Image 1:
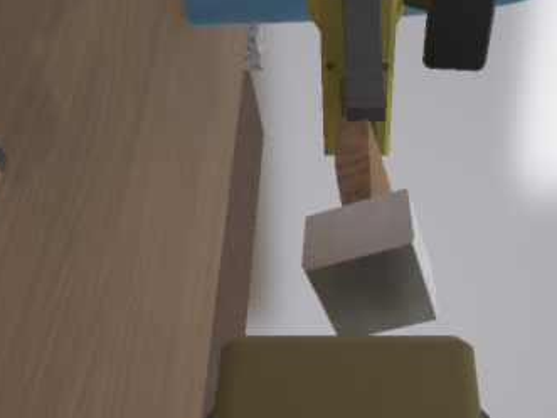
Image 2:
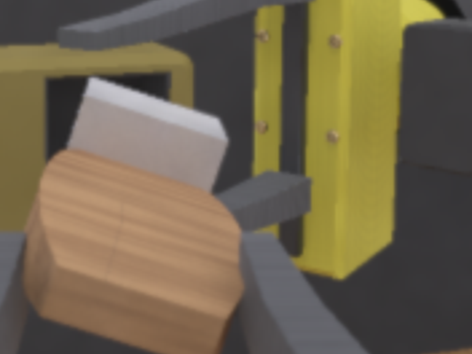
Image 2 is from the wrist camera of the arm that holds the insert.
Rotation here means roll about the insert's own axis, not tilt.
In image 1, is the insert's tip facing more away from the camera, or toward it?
toward

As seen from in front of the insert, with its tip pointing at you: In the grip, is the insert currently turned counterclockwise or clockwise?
counterclockwise
